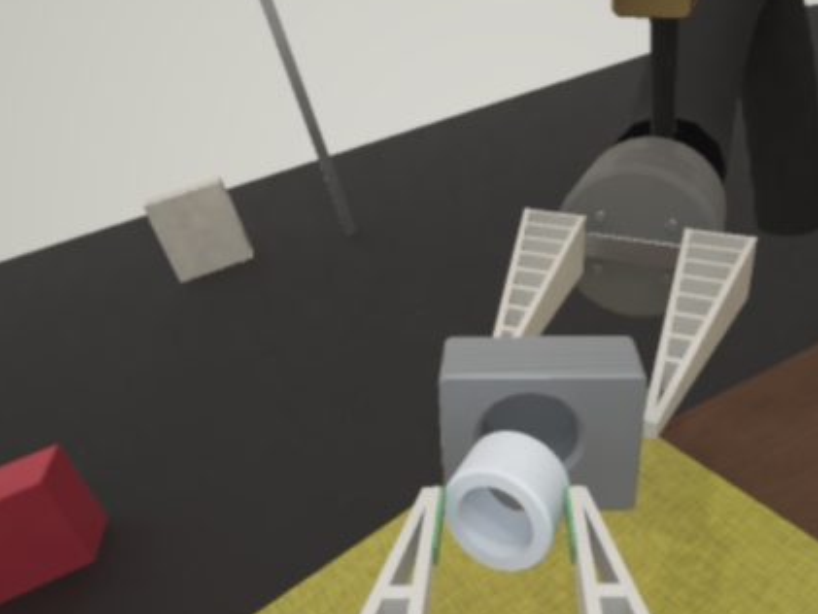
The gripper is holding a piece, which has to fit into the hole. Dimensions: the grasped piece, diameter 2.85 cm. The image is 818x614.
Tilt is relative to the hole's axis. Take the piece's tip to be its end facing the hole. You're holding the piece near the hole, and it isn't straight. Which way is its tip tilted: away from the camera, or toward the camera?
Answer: away

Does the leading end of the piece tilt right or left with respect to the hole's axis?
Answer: right

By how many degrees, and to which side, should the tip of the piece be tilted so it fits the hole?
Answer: 21° to the left

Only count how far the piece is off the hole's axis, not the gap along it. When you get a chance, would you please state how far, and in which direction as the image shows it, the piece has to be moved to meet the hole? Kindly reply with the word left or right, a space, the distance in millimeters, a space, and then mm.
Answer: right 3.8 mm

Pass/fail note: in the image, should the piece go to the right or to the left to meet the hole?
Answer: To the right

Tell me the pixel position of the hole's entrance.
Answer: (529, 439)

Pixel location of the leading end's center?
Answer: (517, 480)

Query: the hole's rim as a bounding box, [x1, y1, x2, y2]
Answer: [480, 399, 579, 478]

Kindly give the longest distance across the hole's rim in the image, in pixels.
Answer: 99

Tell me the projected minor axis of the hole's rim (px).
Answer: 79

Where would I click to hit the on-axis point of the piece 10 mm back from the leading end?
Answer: (504, 505)

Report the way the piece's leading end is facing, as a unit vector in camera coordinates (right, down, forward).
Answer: [0.35, -0.24, 0.90]

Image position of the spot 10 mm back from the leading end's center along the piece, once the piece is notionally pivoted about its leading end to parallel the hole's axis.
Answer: (518, 511)
